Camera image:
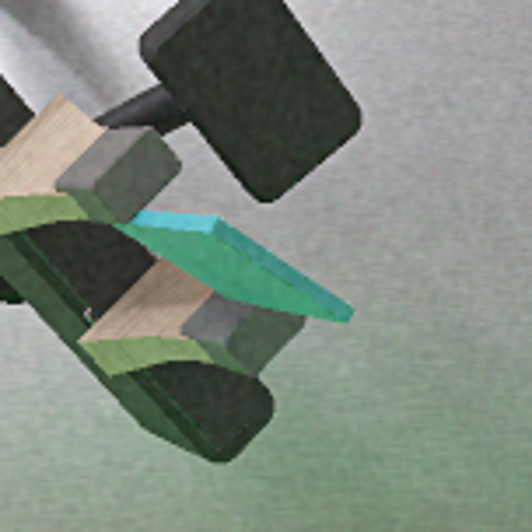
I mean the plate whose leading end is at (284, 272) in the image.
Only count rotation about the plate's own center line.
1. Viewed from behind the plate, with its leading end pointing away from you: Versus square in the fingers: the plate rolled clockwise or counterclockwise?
Clockwise
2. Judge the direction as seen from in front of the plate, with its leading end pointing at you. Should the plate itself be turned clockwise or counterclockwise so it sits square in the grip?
Clockwise
